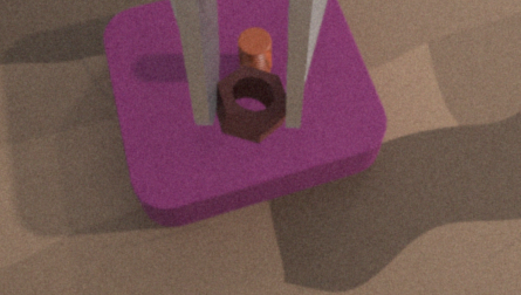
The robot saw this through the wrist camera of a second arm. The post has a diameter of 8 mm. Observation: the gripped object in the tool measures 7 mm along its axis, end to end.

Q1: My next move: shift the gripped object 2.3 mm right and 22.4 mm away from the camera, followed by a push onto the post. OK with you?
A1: Not yet. Swing the gripped object's upper end 11.1° left and 11.7° towards the camera, pivoting on its bottom. Then make that move, and push it straight on.
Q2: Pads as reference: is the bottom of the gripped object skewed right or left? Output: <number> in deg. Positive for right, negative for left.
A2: -9.9
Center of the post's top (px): (254, 40)
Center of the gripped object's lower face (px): (248, 114)
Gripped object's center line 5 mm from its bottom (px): (252, 99)
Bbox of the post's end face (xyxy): [238, 26, 271, 55]
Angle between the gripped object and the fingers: 10.3°
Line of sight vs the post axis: 31.1°
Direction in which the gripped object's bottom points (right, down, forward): [-0.19, 0.70, 0.69]
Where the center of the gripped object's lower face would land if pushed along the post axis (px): (249, 131)
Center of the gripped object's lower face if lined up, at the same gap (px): (253, 20)
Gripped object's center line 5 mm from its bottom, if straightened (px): (247, 103)
